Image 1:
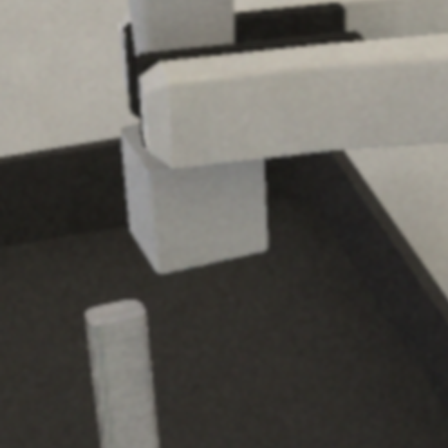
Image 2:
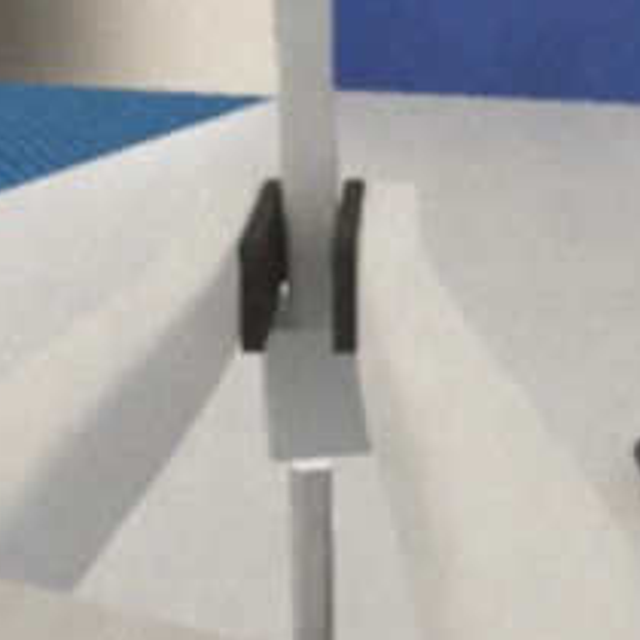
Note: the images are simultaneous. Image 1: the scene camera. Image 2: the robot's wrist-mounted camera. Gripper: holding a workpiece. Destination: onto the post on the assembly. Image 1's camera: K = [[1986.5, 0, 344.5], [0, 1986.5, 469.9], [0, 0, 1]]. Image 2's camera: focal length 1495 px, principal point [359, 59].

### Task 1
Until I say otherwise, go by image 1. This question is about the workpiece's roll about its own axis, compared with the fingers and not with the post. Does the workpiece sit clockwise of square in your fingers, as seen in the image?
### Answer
No
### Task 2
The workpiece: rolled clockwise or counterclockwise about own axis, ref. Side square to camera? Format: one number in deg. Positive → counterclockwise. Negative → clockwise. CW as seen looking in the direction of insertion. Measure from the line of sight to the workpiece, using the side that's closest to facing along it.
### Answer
17
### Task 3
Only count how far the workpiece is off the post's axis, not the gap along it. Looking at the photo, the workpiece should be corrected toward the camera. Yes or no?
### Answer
Yes
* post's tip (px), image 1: [115, 313]
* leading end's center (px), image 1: [198, 240]
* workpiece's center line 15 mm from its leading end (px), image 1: [189, 109]
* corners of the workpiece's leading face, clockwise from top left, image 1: [128, 229], [237, 206], [270, 251], [157, 276]
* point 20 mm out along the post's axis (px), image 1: [95, 138]
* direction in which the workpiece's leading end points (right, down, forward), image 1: [0.02, 0.79, 0.61]
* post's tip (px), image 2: [310, 457]
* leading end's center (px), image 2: [320, 434]
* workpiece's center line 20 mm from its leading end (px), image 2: [310, 221]
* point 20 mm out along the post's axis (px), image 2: [307, 259]
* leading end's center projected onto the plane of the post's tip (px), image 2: [321, 497]
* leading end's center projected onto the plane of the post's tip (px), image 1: [202, 291]
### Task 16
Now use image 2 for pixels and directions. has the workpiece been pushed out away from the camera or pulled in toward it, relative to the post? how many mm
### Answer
pulled in toward the camera, 9.6 mm
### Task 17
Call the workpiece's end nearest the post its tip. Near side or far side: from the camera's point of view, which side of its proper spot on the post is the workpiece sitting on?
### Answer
Near side
